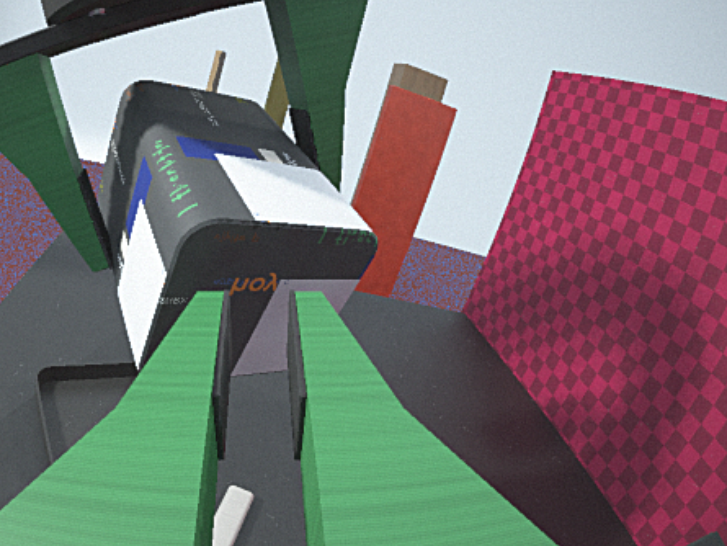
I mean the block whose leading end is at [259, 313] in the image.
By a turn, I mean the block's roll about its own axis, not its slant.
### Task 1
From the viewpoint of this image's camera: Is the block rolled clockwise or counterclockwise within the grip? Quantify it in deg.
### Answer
29° clockwise

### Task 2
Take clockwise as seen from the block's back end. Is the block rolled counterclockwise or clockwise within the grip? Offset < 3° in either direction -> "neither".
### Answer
Counterclockwise
